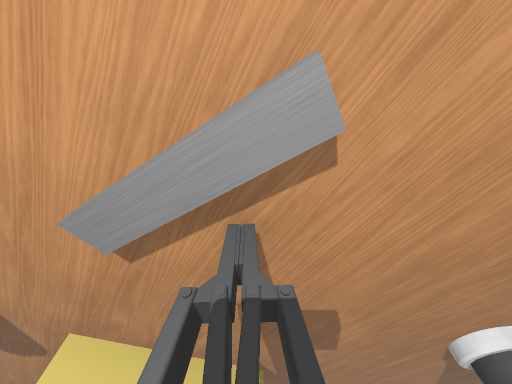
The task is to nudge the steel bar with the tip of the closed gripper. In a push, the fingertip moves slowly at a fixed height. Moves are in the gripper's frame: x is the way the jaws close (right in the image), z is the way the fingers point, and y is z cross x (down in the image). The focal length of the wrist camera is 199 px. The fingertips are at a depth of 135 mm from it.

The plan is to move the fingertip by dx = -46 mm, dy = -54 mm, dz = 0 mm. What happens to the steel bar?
It slides, and turns clockwise by about 25° (seen from above).

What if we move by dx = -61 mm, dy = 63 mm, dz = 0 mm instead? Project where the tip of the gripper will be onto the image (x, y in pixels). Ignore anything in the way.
(175, 288)

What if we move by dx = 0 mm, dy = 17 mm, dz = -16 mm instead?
(242, 271)
